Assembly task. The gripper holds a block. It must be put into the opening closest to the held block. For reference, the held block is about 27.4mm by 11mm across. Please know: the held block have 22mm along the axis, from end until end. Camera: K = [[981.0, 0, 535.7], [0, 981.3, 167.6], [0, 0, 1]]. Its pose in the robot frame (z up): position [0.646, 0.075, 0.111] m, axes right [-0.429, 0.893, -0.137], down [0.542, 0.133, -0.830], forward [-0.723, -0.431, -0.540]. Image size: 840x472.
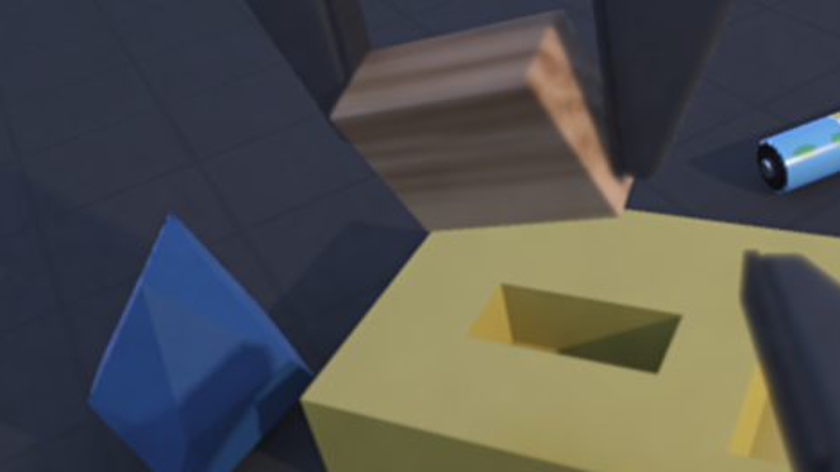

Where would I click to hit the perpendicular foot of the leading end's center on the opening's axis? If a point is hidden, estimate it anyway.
(548, 167)
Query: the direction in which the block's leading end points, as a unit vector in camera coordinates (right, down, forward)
[0.47, 0.65, 0.59]
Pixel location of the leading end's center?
(534, 191)
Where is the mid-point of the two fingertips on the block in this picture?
(495, 152)
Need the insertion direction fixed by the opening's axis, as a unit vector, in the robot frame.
[0.00, 0.00, -1.00]
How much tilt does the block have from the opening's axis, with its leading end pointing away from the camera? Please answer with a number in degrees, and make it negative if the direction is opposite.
7
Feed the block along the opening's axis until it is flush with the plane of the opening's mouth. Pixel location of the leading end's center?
(561, 352)
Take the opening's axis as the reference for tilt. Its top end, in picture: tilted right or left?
left
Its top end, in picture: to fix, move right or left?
right
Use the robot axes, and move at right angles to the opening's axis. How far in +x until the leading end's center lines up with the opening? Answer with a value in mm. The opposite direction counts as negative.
-5.3
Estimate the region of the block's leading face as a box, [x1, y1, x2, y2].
[434, 149, 641, 231]
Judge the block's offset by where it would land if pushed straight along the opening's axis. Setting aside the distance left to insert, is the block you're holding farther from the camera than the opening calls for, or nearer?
Nearer
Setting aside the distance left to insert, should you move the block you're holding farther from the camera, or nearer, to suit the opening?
Farther
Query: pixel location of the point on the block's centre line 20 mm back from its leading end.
(447, 73)
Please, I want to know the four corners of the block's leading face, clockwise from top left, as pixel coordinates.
(462, 171), (641, 149), (619, 216), (434, 231)
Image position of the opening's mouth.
(573, 325)
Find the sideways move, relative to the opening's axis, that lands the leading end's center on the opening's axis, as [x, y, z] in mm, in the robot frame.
[-5.3, -0.6, 0.0]
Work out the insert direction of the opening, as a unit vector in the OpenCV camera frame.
[0.14, 0.83, 0.54]
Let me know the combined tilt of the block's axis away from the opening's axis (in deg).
22°
